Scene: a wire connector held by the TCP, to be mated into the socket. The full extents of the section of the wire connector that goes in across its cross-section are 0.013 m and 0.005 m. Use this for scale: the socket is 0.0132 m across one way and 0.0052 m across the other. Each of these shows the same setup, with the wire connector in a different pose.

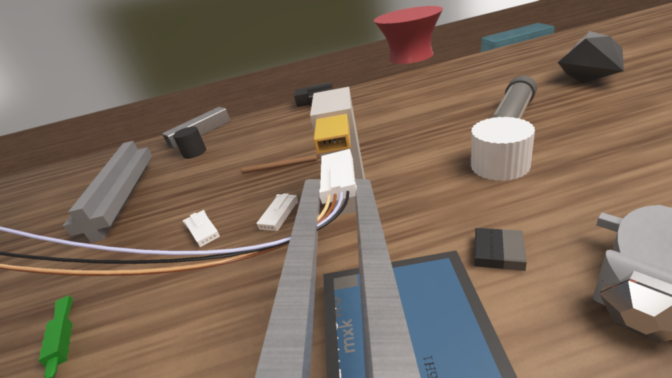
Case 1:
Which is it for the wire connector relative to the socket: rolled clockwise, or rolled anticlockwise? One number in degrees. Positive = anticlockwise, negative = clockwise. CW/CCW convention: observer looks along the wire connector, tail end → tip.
+5
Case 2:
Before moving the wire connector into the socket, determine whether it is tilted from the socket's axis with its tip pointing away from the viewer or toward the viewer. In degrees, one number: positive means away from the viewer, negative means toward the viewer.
0
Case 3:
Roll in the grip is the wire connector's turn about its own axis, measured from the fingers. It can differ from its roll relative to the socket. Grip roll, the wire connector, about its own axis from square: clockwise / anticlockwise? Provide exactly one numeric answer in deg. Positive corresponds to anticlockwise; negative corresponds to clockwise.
+15
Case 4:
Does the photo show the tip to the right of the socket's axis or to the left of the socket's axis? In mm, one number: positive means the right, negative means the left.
+2
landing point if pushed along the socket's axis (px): [337, 149]
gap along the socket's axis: 7 mm

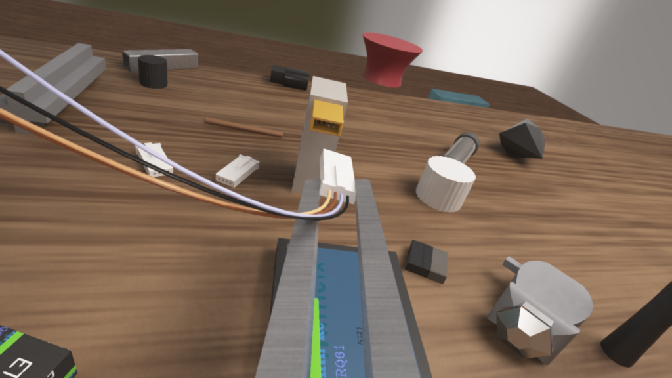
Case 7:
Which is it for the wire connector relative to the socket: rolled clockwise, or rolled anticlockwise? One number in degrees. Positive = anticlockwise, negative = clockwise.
-7
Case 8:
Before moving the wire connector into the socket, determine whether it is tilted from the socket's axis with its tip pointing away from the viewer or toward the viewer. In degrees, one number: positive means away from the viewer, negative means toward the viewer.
0
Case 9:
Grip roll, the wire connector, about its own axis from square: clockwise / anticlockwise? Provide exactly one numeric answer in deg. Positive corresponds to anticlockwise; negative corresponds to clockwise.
-20
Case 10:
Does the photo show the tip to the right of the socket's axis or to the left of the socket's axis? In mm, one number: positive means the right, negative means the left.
+4
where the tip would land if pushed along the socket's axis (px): [334, 133]
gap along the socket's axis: 25 mm

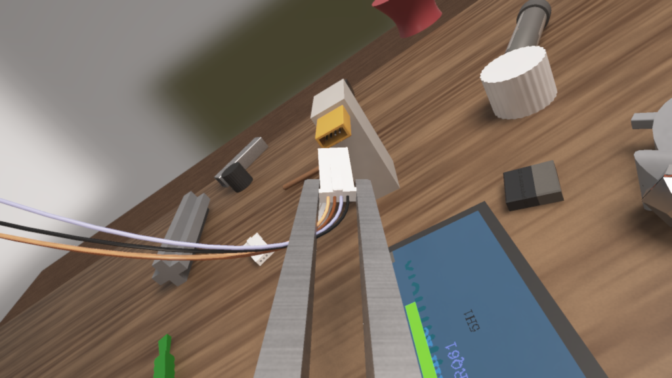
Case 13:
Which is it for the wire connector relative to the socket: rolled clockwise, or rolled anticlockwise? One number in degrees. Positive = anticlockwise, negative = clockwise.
-31
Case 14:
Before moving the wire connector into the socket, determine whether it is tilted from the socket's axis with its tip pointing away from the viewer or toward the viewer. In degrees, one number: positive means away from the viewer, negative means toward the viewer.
-8
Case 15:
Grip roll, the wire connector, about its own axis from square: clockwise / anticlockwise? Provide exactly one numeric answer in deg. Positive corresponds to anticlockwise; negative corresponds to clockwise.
0
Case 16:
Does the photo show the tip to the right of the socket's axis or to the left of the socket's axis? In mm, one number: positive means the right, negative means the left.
0
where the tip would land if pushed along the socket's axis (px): [333, 137]
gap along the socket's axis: 15 mm

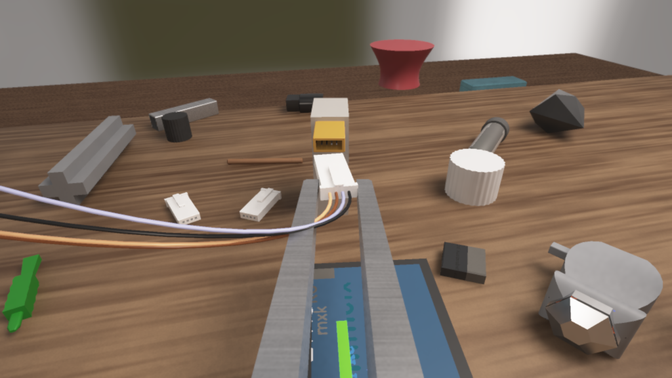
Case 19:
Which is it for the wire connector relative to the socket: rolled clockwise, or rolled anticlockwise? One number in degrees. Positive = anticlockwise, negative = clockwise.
-1
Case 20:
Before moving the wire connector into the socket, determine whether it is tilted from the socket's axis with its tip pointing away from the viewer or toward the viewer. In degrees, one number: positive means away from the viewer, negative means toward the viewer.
+1
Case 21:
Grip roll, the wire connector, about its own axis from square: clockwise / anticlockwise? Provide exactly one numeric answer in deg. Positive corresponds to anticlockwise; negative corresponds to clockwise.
0
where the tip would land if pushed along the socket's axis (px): [329, 141]
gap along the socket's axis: 20 mm
